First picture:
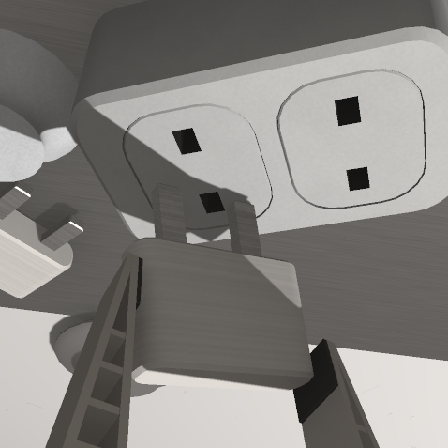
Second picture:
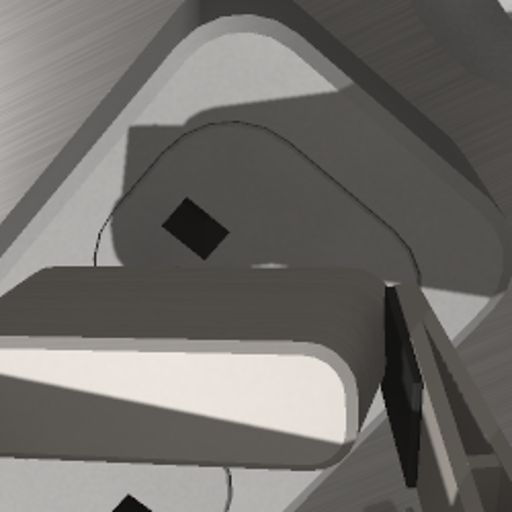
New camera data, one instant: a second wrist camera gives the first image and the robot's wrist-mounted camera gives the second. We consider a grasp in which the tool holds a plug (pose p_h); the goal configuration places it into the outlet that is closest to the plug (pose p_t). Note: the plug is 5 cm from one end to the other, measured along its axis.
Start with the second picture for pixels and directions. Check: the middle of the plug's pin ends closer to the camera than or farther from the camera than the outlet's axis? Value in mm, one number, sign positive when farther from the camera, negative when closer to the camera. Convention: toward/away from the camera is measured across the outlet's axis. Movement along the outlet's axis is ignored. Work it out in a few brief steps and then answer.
The second picture: tip at (238, 280), outlet at (257, 279)
The first picture: tip at (204, 197), outlet at (200, 173)
Let g be the gap along the axis, d the offset away from the second picture's camera, and s the offset to the right in the second picture
s ≈ -2.6 mm
In the second picture it looks -0.1 mm out along the axis: 0.33 g + 0.94 d + 0.02 s = -0.1
In the first picture it looks 5.7 mm out along the axis: 0.7 g - 0.65 d - 0.29 s = 5.7
Solving: g = 5.3 mm, d = -1.9 mm
=> -1.9

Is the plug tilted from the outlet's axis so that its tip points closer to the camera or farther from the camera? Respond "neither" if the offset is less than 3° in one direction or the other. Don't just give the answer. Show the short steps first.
Tip at (238, 280)
30 mm back along its center line: (178, 347)
If it were straight, that would be at (243, 368)
The difference has a component of 22.7 px closer to the camera
At about 8.23 px/mm, that's 22.7 / 8.23 = 2.8 mm
Its rear end leans asin(2.8 / 30) = 5° that way, so its tip points farther from the camera
=> farther

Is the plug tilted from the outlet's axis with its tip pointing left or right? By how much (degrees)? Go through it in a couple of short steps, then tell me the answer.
Tip at (238, 280)
30 mm back along its center line: (178, 347)
If it were straight, that would be at (243, 368)
The difference has a component of 63.6 px left
At about 8.89 px/mm, that's 63.6 / 8.89 = 7.2 mm
Its rear end leans asin(7.2 / 30) = 14° that way, so its tip points right
=> right, 14°

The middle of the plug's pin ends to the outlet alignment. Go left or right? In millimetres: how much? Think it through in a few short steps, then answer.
Tip at (238, 280), outlet at (257, 279)
Gap along the axis ≈ 5.3 mm
Pushed straight in, it lands at (237, 267)
Its miss has a component of 19.0 px left
Scale that way ≈ 7.42 px/mm
Offset = 19.0 / 7.42 = 2.6 mm
=> right, 2.6 mm

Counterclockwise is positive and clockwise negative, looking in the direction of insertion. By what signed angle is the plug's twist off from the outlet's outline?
+44°

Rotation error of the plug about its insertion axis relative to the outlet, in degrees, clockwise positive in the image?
-44
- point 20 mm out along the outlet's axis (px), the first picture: (194, 232)
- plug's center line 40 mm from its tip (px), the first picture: (222, 341)
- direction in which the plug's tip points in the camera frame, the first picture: [-0.12, -0.92, 0.37]
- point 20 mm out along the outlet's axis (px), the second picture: (263, 333)
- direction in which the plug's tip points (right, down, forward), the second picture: [0.27, -0.30, 0.91]
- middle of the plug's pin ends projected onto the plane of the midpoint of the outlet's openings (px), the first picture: (205, 182)
